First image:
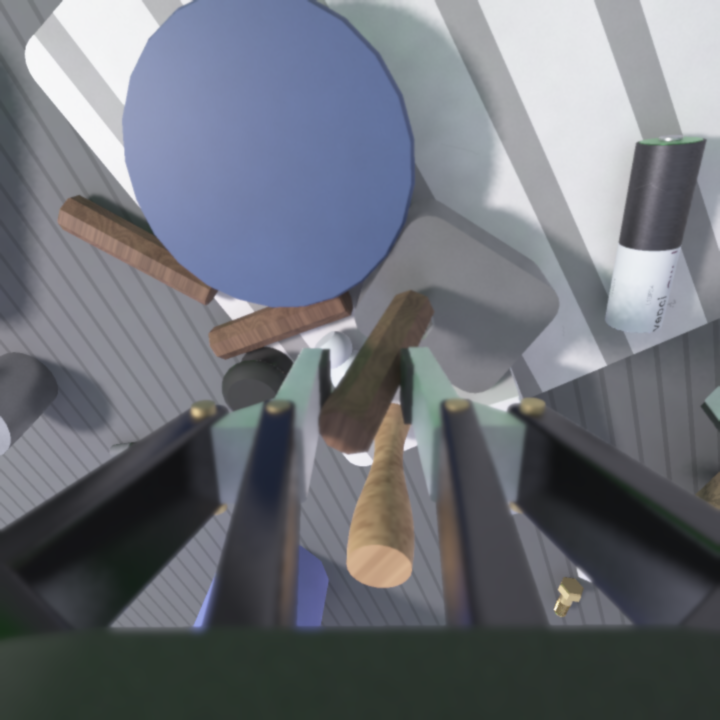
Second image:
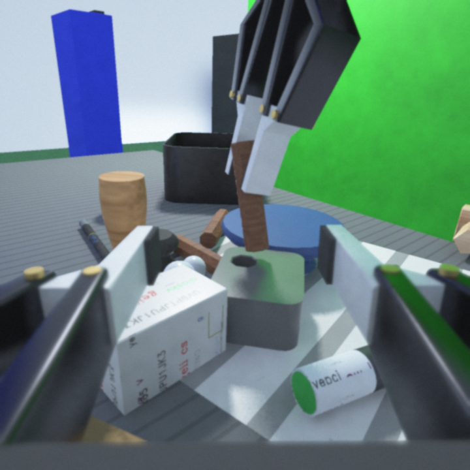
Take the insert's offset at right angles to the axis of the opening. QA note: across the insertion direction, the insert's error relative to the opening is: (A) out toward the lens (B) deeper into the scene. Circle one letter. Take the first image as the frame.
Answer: A
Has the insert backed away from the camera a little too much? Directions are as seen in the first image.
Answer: No
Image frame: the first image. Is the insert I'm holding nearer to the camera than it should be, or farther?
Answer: It's nearer than it should be.
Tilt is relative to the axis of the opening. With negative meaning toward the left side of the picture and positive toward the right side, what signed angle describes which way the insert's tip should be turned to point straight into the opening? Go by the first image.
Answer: -14°
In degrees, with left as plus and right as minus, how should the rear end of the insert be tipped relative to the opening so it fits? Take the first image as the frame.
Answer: -14°
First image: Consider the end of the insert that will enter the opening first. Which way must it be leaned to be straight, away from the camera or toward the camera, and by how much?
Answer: Away from the camera, 6°
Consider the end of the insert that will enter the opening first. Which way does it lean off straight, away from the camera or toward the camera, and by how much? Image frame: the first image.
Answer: Toward the camera, 6°
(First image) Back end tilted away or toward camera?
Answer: away
